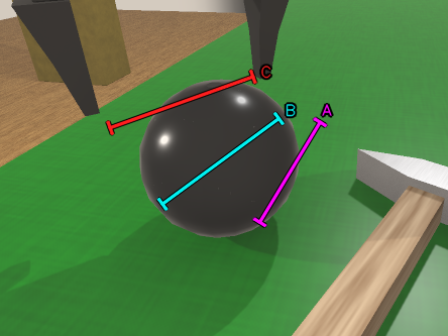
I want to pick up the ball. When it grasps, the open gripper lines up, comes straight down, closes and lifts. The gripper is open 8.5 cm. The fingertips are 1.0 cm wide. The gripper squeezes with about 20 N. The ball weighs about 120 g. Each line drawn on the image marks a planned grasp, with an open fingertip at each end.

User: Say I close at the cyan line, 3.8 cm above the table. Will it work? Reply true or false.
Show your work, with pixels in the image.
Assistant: Open fingertips: (162, 204) and (278, 118)
Way in: clear.
The fingers overlap it by 3.5 cm from their tips.
Width at the pads: 7.2 cm
Once gripped, the pads press on it about 10° from head-on.
Weight: about 120 g
Center of mass: (222, 156), 0.4 cm horizontally from the middle of where it's gripped
The pads can hold that.
Answer: true
